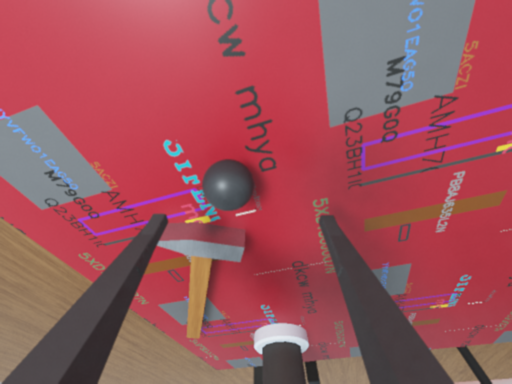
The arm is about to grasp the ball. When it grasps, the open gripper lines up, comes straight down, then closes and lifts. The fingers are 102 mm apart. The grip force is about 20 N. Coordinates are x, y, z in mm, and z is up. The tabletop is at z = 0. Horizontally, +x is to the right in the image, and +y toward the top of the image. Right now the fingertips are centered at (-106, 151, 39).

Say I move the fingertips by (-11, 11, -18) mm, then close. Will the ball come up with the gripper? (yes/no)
yes

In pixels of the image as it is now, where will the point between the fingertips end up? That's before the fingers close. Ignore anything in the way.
(228, 189)

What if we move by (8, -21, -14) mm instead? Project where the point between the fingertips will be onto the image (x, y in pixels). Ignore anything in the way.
(256, 225)

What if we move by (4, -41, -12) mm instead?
(251, 244)
